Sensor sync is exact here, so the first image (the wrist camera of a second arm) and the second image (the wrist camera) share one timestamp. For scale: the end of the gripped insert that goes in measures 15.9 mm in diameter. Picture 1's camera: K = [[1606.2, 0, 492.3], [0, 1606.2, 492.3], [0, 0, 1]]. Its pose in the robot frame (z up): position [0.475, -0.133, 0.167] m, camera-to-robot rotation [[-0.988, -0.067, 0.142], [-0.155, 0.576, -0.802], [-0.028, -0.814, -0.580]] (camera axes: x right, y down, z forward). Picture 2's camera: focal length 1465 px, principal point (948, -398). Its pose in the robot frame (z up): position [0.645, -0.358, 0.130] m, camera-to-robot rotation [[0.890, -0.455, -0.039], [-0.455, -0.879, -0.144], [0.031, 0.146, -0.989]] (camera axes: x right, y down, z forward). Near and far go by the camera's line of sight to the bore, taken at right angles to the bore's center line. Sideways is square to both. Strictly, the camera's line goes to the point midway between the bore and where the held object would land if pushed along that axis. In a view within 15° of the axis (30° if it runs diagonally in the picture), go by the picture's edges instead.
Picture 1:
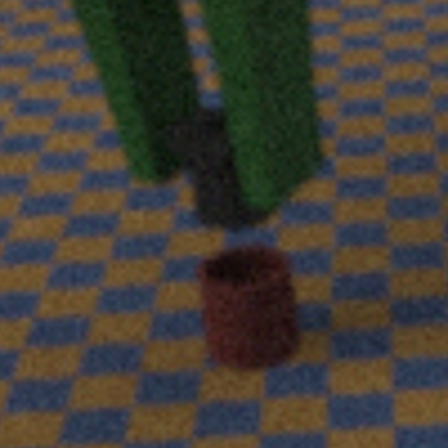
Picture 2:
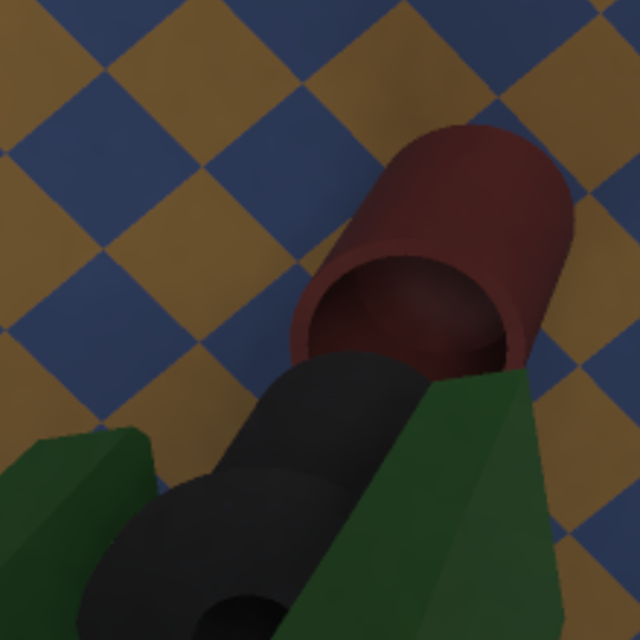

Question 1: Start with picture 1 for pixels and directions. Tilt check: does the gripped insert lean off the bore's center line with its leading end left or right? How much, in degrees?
0 deg
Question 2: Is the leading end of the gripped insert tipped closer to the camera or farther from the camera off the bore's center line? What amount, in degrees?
Farther, 1 deg
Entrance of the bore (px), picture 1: (243, 266)
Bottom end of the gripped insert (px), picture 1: (236, 211)
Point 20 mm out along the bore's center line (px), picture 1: (231, 173)
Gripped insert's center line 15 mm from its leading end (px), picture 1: (226, 140)
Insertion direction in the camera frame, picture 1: [0.03, 0.81, 0.58]
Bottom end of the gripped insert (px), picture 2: (355, 449)
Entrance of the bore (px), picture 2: (407, 346)
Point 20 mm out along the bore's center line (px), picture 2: (310, 534)
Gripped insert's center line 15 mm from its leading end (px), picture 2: (267, 614)
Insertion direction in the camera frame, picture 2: [-0.03, -0.15, 0.99]
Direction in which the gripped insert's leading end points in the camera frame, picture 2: [-0.03, -0.13, 0.99]
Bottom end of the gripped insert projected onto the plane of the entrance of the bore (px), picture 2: (408, 346)
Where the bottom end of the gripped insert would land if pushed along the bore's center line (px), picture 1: (243, 266)
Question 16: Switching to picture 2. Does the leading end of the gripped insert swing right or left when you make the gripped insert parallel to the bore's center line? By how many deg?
Left, 1 deg
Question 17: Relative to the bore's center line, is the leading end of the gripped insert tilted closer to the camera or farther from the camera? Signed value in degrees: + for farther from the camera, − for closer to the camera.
0
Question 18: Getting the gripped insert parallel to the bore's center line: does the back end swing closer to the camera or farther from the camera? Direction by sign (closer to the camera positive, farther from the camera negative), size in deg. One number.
0
